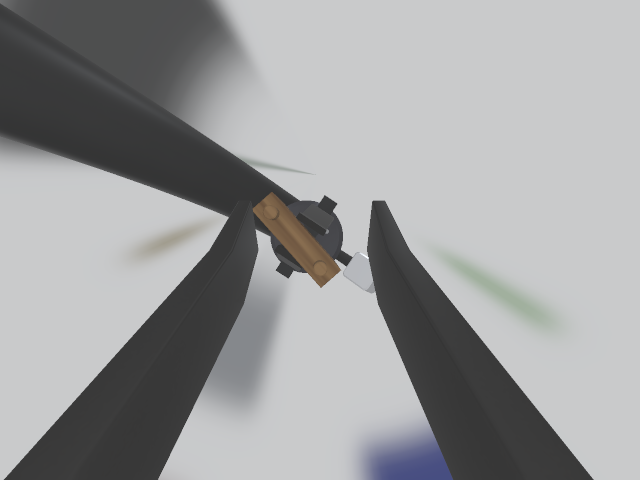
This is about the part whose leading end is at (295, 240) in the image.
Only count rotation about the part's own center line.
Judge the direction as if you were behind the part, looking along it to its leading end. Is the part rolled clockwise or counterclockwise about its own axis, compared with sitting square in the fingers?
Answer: counterclockwise
